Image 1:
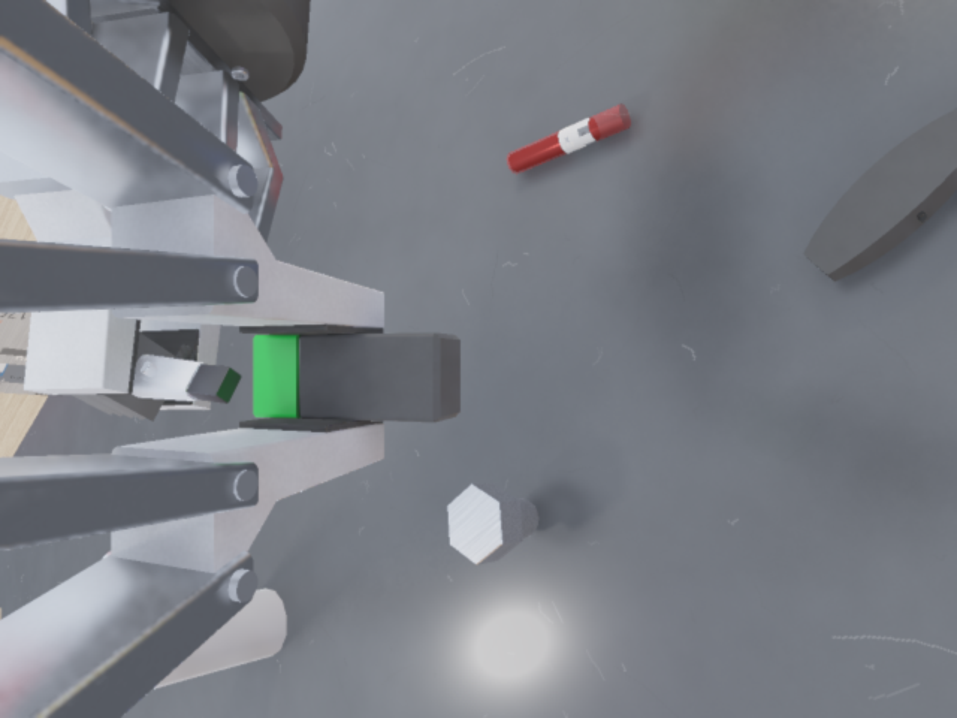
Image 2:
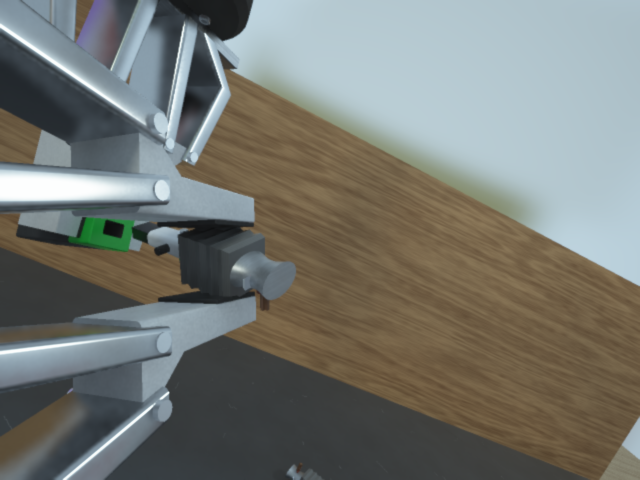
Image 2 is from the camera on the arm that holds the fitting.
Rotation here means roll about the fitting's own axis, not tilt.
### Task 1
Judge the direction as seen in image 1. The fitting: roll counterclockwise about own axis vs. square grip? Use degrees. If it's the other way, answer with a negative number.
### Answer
-18
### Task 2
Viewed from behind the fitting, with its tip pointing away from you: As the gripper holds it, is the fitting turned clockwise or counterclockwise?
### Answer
Counterclockwise
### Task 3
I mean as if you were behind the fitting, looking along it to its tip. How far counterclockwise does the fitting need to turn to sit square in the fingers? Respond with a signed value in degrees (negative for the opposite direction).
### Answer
-18
